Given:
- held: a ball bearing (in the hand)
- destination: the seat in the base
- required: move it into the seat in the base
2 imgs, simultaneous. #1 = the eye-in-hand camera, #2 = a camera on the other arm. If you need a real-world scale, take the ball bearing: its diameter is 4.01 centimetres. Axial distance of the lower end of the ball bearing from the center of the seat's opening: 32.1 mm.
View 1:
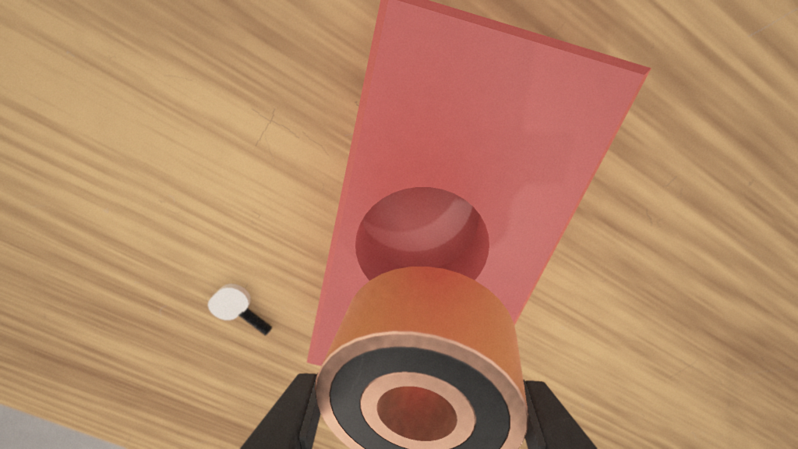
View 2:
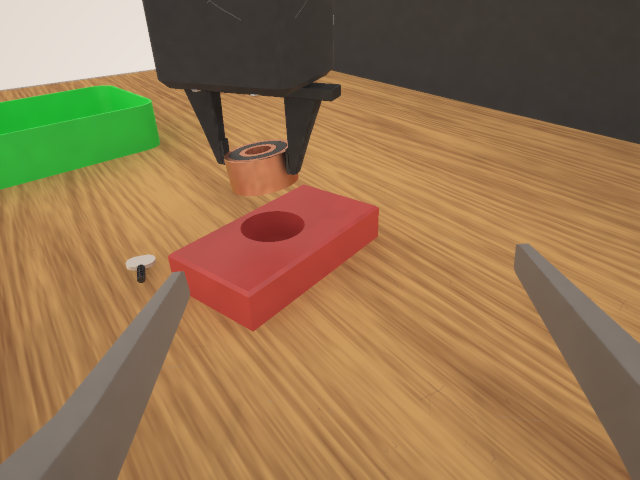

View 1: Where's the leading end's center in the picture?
[427, 338]
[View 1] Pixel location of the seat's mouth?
[421, 249]
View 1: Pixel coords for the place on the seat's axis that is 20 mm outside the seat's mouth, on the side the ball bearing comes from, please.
[423, 289]
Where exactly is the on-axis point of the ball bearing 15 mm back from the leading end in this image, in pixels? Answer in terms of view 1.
[419, 392]
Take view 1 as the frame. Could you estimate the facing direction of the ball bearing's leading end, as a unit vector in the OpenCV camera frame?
[0.18, -0.44, 0.88]
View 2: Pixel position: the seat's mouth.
[272, 225]
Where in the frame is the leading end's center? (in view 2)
[265, 182]
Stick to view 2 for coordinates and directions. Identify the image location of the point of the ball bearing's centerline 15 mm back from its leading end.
[259, 158]
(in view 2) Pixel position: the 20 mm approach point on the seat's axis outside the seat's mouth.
[270, 197]
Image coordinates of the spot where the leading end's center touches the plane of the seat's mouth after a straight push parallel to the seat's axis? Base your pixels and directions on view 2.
[269, 229]
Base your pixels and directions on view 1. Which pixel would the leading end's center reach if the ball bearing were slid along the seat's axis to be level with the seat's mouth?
[424, 264]
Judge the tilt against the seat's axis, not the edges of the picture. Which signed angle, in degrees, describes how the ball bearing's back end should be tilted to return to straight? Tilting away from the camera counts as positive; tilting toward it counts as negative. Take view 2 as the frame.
-4.2°
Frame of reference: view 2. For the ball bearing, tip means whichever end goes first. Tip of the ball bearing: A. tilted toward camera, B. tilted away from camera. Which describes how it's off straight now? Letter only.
A
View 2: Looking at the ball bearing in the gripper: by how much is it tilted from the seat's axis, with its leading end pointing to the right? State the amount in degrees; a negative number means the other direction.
+7.1
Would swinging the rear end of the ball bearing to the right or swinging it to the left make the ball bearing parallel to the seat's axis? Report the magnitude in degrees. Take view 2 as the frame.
right, 7.1 deg
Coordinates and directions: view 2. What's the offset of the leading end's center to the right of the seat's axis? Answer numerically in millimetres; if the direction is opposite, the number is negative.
-2.0
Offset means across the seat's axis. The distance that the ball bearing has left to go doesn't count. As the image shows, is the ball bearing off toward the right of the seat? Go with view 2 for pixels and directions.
No
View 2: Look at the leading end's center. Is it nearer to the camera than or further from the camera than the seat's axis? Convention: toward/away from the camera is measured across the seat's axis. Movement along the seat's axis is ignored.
nearer
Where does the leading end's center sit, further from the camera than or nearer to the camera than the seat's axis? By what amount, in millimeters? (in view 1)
further, 5.3 mm
